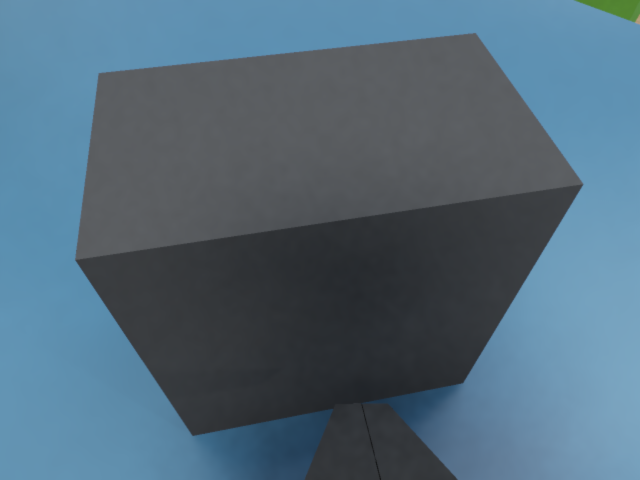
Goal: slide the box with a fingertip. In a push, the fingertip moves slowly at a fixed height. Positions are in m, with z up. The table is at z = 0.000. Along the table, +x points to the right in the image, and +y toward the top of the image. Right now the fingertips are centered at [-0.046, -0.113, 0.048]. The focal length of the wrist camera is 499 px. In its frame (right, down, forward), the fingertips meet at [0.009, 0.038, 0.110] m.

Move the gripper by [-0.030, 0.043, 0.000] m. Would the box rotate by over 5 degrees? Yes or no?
Yes

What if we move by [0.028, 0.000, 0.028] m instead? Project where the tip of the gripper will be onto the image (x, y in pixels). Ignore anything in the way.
[529, 362]

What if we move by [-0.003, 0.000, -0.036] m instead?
[340, 457]
